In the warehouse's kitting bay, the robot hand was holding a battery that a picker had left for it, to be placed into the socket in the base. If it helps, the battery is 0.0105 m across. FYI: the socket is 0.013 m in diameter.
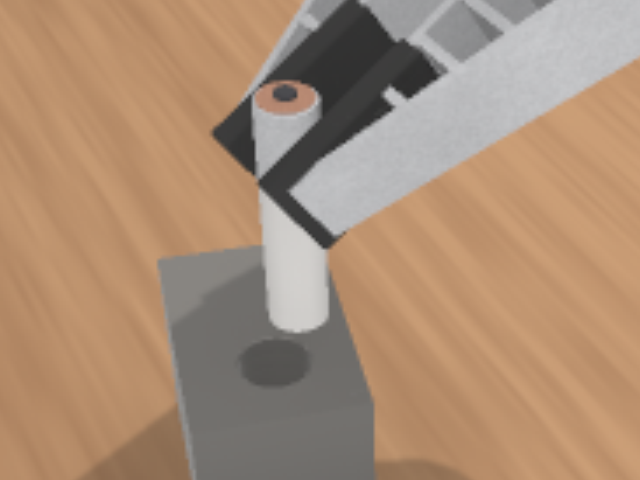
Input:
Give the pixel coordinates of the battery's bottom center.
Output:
(299, 314)
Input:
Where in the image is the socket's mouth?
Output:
(274, 361)
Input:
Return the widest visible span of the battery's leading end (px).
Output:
58 px
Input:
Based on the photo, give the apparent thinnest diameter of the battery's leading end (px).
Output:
37 px
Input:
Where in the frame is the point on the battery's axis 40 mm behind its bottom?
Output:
(286, 119)
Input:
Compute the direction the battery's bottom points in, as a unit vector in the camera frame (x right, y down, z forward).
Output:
[-0.04, 0.75, 0.66]
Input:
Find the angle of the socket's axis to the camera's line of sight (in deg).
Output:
48 degrees
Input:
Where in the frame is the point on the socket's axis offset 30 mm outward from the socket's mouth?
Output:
(264, 225)
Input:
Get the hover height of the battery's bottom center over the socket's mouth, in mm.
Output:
8.8 mm
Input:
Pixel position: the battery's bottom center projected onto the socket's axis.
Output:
(271, 323)
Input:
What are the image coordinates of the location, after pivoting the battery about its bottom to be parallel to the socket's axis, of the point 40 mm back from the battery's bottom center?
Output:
(286, 119)
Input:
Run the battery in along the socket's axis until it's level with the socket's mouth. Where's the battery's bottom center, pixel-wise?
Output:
(301, 351)
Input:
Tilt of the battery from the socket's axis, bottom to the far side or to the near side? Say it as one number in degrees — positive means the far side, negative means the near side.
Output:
0
